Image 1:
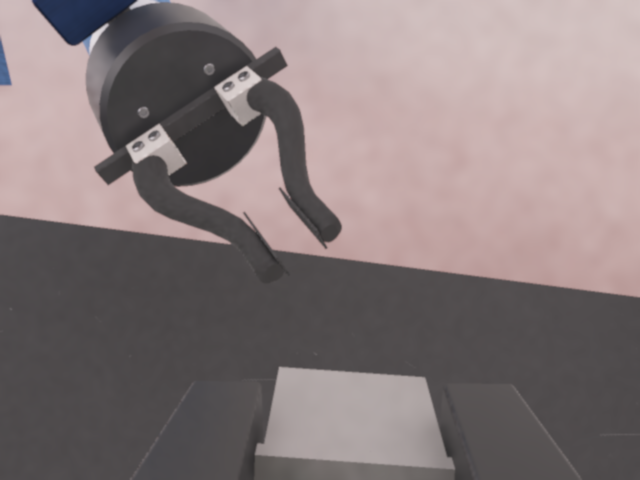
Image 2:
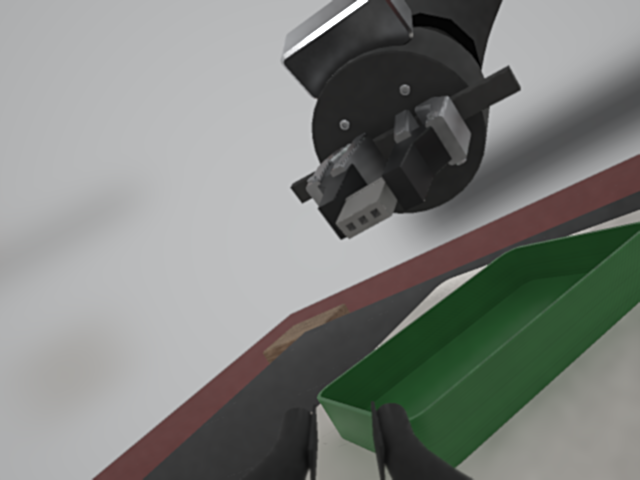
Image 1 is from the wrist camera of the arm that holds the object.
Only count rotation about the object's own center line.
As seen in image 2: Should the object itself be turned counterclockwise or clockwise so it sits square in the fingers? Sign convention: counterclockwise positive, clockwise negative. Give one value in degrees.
-4

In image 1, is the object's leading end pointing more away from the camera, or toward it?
away

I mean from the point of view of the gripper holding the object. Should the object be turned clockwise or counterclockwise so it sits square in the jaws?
counterclockwise
